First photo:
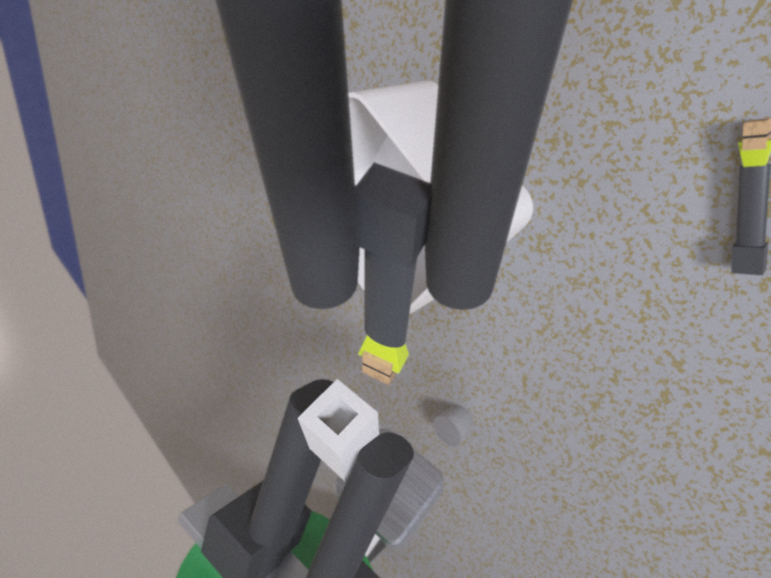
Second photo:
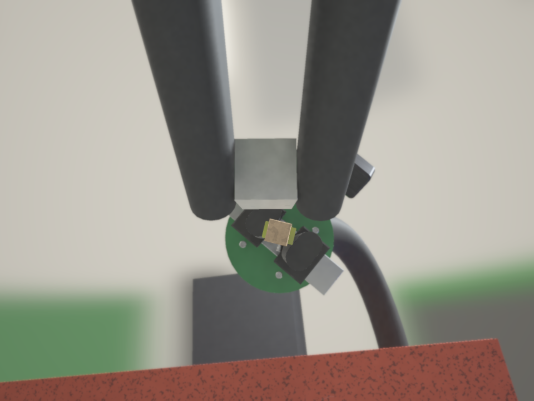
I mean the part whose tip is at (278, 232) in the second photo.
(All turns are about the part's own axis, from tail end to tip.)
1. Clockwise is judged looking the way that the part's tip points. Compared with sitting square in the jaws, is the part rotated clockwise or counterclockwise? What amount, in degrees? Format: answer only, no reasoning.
26 deg clockwise

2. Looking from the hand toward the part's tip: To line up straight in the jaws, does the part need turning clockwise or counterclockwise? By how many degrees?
26 deg counterclockwise

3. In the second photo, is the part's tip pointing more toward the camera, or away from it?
toward

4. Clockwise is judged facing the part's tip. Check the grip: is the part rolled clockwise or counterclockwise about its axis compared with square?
counterclockwise
